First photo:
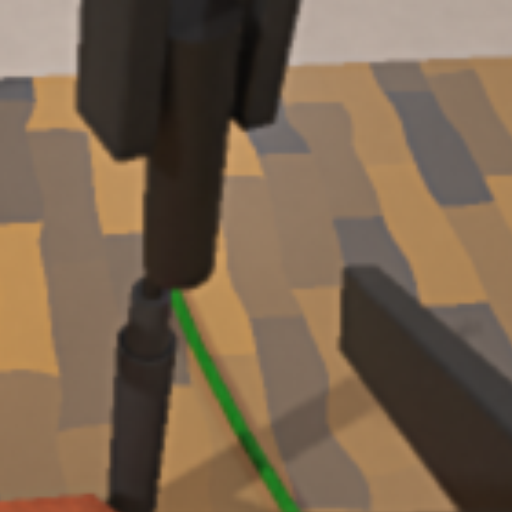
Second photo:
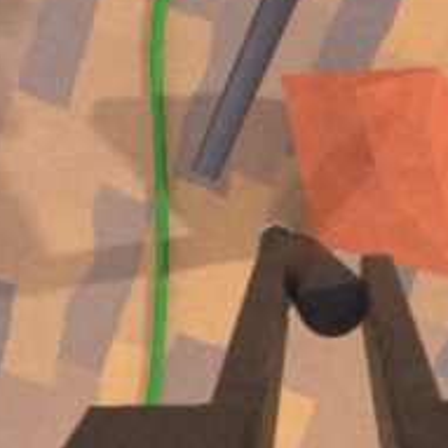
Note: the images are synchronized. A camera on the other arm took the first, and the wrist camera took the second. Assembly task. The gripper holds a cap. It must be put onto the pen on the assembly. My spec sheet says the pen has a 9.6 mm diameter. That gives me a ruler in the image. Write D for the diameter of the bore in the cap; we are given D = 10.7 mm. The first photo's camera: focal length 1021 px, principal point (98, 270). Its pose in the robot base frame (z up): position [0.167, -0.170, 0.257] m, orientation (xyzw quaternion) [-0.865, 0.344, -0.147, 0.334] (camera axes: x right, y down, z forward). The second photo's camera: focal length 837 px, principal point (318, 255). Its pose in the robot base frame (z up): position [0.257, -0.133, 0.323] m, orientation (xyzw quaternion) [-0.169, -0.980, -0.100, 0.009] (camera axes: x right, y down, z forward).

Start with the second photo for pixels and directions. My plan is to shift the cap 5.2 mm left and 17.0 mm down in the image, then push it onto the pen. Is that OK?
No. Swing the cap's back end 5 degrees left and 3 degrees down in the image, pivoting on its leading end. Then make that move, and slide it straight on.
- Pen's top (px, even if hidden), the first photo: (155, 257)
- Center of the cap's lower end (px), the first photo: (178, 263)
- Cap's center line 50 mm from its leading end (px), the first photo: (192, 35)
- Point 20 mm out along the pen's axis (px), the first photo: (162, 182)
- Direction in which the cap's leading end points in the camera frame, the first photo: [0.02, 0.61, 0.79]
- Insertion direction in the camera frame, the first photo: [-0.02, 0.68, 0.73]
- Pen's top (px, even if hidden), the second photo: (277, 310)
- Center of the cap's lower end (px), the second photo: (299, 259)
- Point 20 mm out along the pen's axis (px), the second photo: (277, 332)
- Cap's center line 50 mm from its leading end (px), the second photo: (329, 297)
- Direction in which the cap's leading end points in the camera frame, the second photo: [-0.13, -0.13, 0.98]
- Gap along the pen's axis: 17.1 mm
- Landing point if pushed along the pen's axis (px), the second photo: (297, 246)
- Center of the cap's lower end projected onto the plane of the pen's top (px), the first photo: (171, 325)
